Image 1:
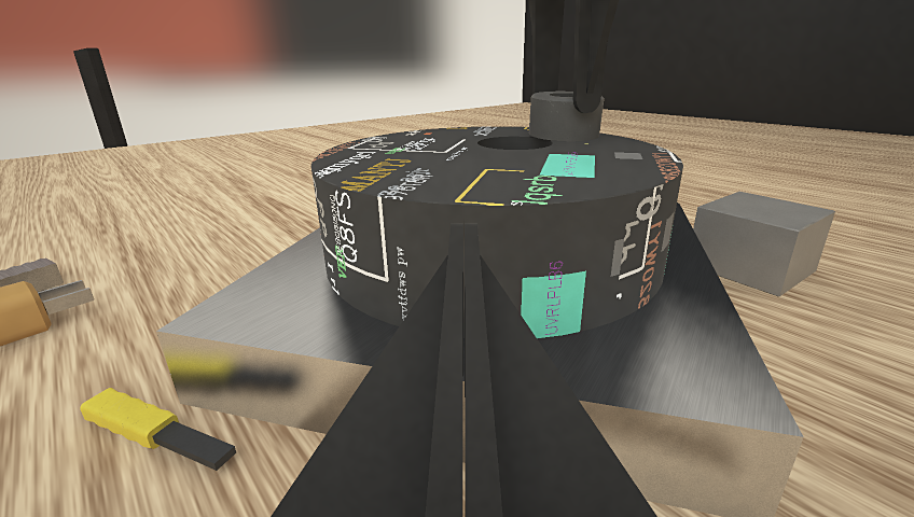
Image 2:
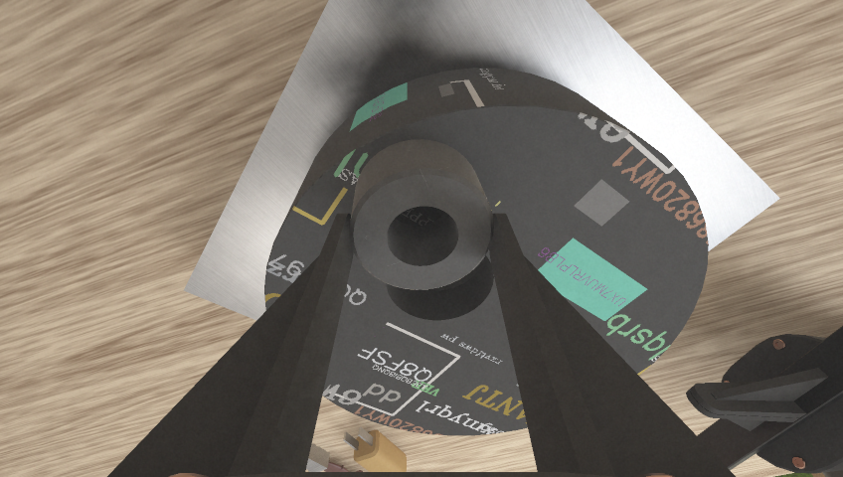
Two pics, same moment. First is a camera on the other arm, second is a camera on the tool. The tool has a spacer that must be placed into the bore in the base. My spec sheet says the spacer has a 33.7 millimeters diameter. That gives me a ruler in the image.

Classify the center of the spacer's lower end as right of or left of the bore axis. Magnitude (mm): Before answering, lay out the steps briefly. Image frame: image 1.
Leading end at [563, 134], bore at [514, 142]
Gap along the axis ≈ 0.7 mm
Pushed straight in, it lands at [563, 135]
Its miss has a component of 48.3 px right
Scale that way ≈ 2.15 px/mm
Offset = 48.3 / 2.15 = 22.5 mm
Final answer: Right, 22.5 mm
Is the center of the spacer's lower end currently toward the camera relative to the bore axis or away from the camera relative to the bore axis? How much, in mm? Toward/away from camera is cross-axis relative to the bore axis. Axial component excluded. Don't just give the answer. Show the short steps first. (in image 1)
Image 1: leading end at [563, 134], bore at [514, 142]
Image 2: leading end at [417, 199], bore at [439, 282]
Let g be the gap along the axis, d the offset away from image 1's camera, and s the offset to the right in image 1
s ≈ 22.5 mm
In image 1 it looks 4.1 mm out along the axis: 0.98 g + 0.17 d - 0.01 s = 4.1
In image 2 it looks -3.4 mm across the axis (right is positive): -0.81 d + 0.59 s = -3.4
Solving: g = 0.8 mm, d = 20.6 mm
Final answer: Away, 20.6 mm
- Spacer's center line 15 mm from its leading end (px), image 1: [566, 102]
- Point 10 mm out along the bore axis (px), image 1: [515, 119]
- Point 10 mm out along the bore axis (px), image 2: [442, 304]
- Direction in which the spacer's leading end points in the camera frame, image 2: [-0.07, -0.56, 0.83]
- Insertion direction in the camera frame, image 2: [-0.03, -0.56, 0.83]
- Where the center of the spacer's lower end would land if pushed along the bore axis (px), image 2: [417, 198]
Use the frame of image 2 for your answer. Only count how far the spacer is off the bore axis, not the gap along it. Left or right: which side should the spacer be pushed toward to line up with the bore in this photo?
right
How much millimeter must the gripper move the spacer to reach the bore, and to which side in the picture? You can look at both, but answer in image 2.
4.2 mm to the right
